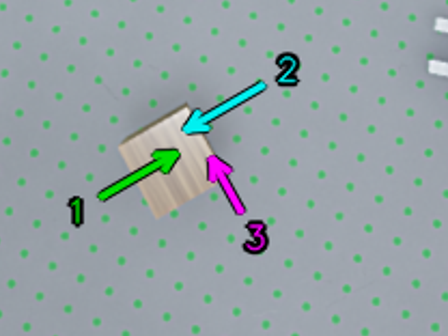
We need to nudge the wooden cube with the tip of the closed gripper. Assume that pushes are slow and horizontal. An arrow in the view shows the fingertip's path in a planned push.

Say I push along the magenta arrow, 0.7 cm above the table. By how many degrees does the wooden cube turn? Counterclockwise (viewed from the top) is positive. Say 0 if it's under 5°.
18
